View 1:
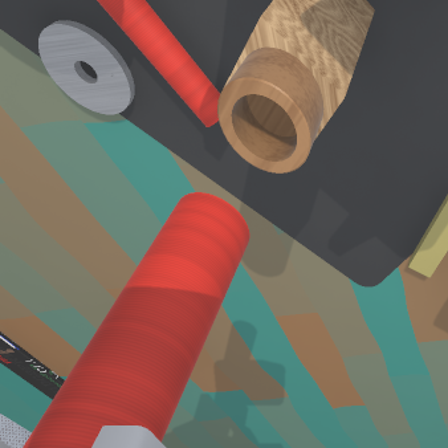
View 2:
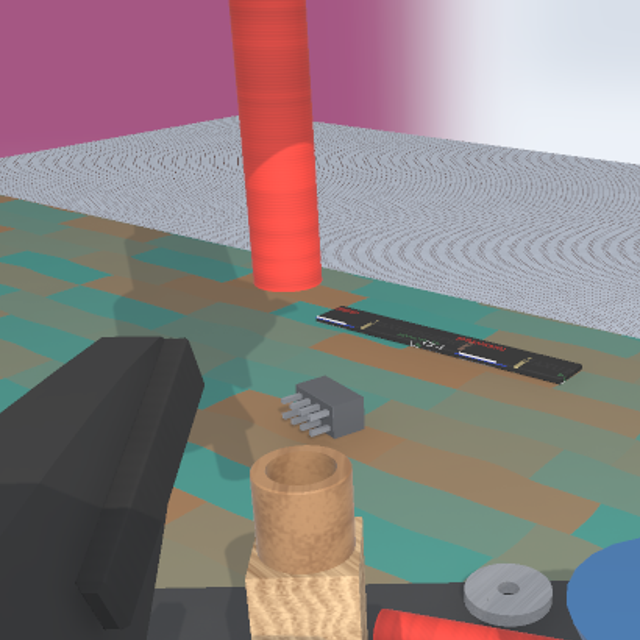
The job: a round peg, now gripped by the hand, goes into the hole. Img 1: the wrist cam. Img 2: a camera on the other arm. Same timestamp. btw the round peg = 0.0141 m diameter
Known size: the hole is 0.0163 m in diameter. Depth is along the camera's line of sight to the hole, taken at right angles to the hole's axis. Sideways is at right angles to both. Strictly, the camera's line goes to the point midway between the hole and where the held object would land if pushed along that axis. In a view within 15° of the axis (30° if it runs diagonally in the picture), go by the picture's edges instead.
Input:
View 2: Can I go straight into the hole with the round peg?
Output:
Yes. It's lined up and straight, so push it straight in.
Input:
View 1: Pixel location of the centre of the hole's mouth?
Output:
(264, 129)
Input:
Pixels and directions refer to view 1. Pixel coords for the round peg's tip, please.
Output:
(213, 224)
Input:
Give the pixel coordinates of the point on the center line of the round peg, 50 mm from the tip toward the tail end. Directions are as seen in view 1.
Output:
(114, 413)
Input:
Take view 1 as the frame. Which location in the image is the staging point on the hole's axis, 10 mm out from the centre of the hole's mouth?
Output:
(255, 147)
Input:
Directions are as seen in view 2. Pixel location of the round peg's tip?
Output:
(288, 281)
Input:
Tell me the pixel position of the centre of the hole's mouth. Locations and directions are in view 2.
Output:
(301, 467)
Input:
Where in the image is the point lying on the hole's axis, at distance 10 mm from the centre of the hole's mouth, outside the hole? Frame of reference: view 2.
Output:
(298, 428)
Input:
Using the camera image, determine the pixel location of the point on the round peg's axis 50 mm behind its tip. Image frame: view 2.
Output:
(269, 24)
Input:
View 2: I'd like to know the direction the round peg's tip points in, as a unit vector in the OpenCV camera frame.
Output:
[-0.01, 0.90, 0.44]
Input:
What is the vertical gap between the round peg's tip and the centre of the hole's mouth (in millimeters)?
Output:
44.4 mm
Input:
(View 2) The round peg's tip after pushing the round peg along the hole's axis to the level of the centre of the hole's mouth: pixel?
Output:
(301, 467)
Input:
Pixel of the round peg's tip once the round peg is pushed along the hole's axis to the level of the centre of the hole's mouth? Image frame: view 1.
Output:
(264, 129)
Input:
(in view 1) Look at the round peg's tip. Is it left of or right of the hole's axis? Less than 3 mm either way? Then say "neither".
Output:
neither
